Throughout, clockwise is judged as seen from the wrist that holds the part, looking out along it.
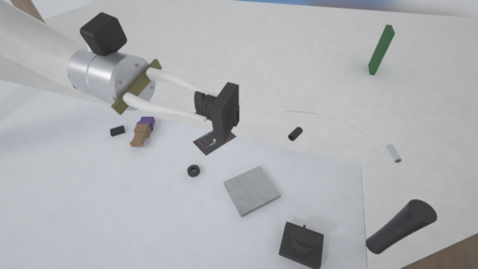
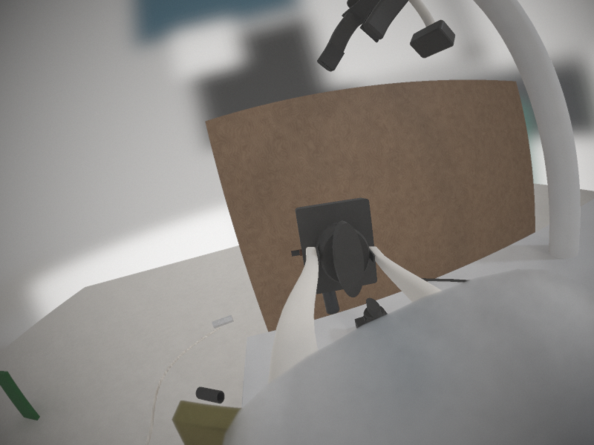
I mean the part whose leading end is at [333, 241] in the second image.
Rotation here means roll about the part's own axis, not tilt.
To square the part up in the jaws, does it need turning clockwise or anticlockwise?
Clockwise
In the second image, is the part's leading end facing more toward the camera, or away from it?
Away
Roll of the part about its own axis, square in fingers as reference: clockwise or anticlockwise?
Anticlockwise
